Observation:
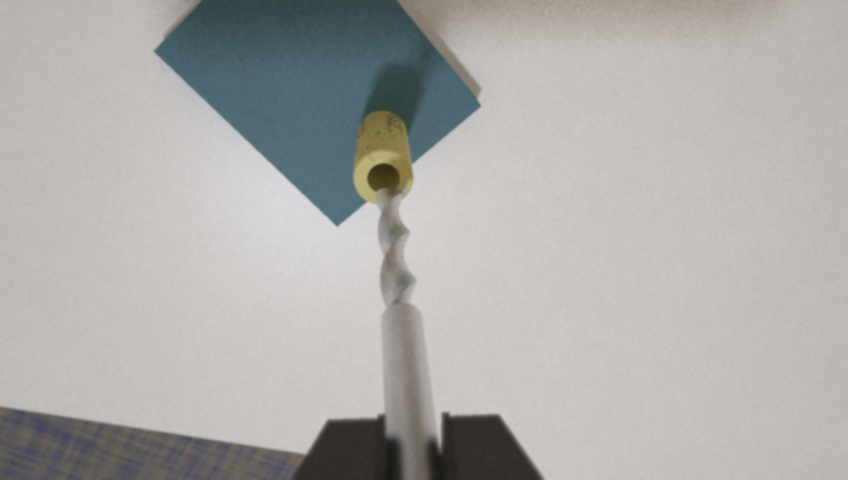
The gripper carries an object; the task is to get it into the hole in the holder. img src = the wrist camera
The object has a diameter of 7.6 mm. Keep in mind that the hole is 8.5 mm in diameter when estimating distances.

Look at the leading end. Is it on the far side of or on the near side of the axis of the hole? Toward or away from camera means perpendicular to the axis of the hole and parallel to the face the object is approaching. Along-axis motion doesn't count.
Far side
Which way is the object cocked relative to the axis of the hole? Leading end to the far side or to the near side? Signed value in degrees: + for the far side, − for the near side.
-5
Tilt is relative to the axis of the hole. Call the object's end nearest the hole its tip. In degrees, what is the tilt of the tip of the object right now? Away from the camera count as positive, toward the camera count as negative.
-5°
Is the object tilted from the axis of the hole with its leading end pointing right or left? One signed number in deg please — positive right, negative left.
-1
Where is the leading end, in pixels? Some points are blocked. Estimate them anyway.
(390, 193)
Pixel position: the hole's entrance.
(383, 178)
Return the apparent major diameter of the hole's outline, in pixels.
33
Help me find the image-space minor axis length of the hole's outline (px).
31
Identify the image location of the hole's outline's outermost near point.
(382, 163)
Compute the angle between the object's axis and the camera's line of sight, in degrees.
27
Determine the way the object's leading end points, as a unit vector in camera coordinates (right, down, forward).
[-0.09, -0.52, 0.85]
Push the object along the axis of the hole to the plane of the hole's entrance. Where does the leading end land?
(390, 189)
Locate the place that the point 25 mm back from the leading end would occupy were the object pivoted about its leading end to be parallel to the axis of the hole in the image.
(392, 237)
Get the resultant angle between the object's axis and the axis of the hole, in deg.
5
